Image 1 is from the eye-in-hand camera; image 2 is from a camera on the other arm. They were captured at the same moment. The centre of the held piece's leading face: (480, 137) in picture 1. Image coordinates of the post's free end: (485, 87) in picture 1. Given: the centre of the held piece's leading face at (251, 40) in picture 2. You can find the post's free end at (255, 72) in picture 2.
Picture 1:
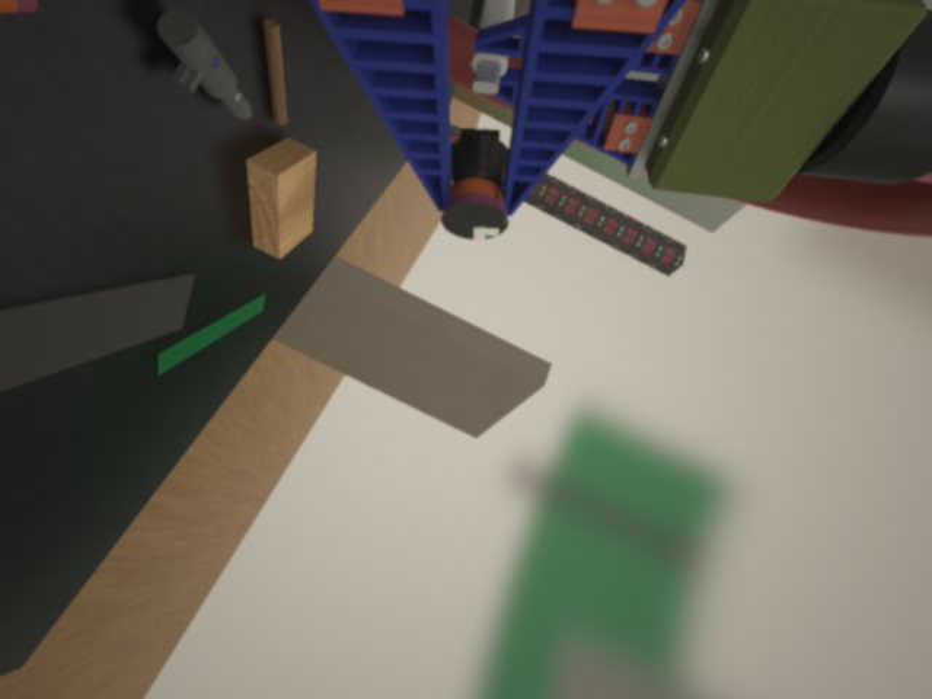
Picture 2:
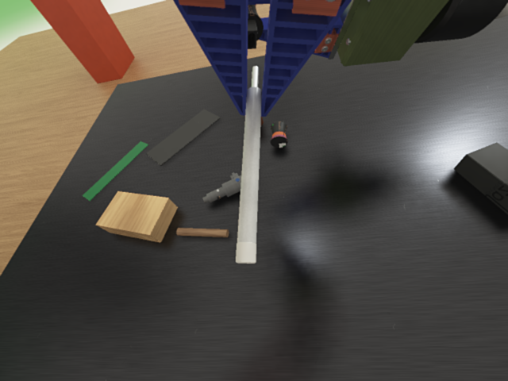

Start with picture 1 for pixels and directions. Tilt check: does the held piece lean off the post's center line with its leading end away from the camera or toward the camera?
Toward

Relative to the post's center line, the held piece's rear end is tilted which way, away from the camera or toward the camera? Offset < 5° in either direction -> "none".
Away

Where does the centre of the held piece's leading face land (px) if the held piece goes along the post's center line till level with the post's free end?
(486, 98)

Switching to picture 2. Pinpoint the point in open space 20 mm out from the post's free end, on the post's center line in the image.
(256, 50)

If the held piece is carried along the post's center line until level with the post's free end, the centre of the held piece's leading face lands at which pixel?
(249, 71)

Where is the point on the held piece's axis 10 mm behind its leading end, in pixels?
(249, 29)

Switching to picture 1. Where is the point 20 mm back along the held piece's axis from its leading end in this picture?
(477, 179)

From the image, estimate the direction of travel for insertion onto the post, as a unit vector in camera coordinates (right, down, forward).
[0.11, -0.84, 0.53]

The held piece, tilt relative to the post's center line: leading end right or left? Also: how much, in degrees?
Left, 4°

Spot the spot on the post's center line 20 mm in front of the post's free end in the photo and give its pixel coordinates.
(481, 114)

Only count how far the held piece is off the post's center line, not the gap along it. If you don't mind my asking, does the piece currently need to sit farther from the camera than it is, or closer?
closer

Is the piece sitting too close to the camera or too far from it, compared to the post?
Too far
